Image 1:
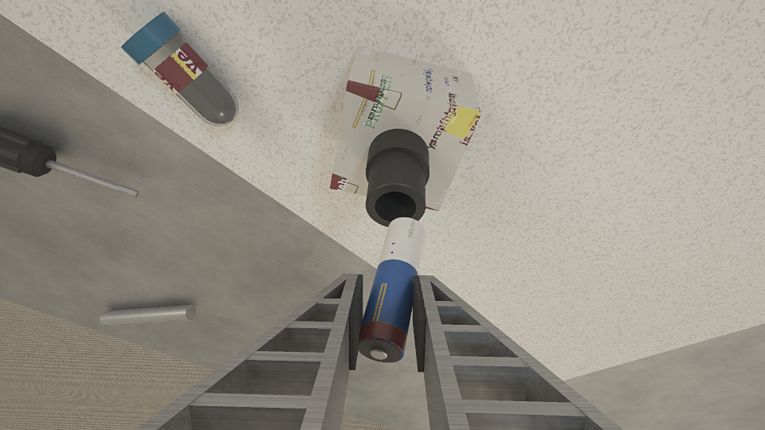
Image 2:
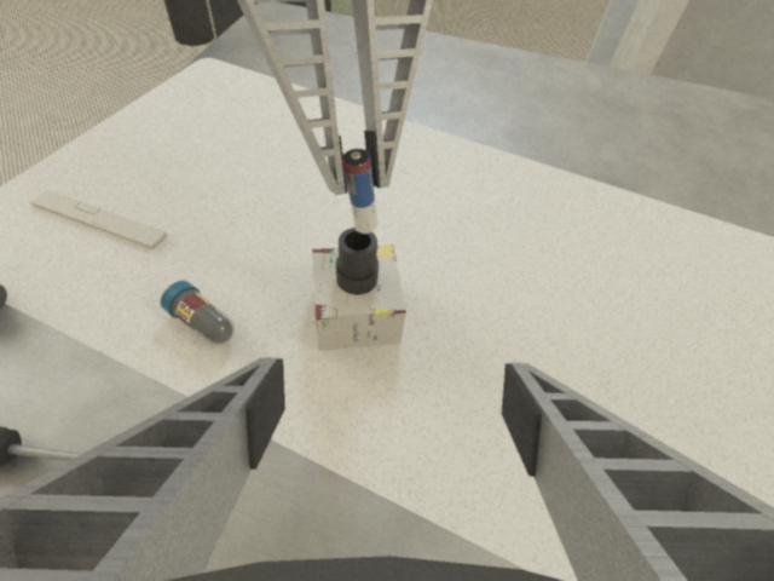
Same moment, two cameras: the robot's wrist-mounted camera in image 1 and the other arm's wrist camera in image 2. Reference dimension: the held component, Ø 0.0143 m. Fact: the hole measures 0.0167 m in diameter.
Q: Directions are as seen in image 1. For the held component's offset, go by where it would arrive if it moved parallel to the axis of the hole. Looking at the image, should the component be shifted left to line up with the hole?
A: Yes
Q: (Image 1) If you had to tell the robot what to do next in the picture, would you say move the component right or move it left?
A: I'd say move it left.
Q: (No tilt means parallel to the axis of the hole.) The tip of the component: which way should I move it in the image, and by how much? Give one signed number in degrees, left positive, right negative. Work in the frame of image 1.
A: 8°
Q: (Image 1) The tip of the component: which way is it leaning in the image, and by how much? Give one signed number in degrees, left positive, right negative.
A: -8°
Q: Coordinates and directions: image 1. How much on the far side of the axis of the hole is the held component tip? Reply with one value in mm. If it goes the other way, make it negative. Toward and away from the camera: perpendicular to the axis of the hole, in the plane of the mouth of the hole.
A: 0
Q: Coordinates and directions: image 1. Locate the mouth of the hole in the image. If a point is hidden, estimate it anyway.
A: (395, 207)
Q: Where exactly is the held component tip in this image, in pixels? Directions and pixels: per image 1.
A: (407, 230)
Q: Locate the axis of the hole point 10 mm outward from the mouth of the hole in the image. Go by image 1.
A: (394, 224)
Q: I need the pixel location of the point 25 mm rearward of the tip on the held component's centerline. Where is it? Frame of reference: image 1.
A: (395, 282)
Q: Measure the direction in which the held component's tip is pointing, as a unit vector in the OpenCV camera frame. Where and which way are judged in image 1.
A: [0.21, -0.67, 0.71]
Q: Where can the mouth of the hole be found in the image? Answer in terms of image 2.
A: (357, 240)
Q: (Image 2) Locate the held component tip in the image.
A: (366, 224)
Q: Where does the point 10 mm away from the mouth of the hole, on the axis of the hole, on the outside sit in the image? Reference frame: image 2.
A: (358, 228)
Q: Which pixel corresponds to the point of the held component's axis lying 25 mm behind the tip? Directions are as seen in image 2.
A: (361, 193)
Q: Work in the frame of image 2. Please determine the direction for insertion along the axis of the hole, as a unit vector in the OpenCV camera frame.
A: [-0.06, 0.61, 0.79]
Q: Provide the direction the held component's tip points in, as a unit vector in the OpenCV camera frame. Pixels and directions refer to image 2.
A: [0.07, 0.56, 0.82]
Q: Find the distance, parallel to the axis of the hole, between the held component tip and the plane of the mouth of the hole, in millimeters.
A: 12 mm
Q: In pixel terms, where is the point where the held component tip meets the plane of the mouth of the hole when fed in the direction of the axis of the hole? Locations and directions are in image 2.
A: (365, 239)
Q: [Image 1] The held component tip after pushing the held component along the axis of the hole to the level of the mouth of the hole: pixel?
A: (407, 208)
